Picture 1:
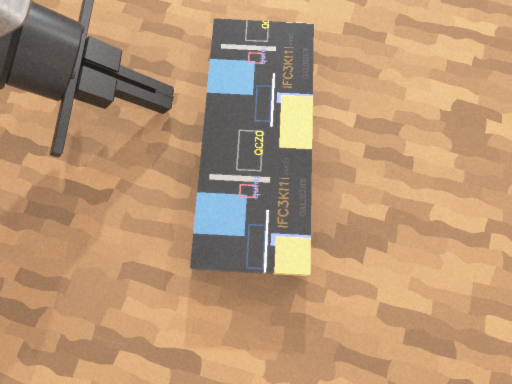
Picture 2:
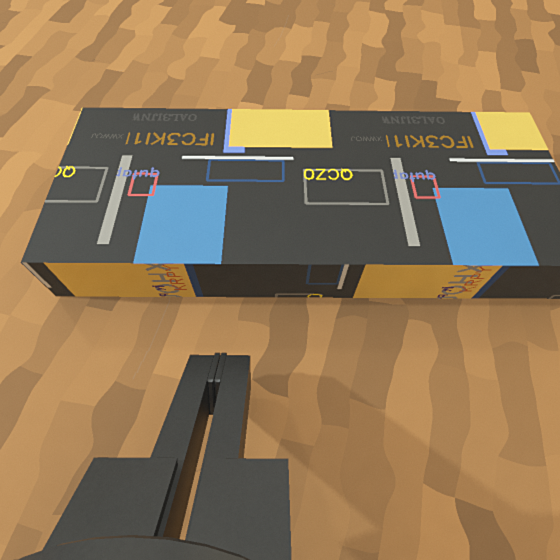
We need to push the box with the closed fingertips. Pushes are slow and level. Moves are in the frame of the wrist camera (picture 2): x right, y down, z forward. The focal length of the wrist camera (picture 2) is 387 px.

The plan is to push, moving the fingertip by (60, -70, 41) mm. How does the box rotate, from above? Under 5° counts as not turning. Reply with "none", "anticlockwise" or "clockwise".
anticlockwise
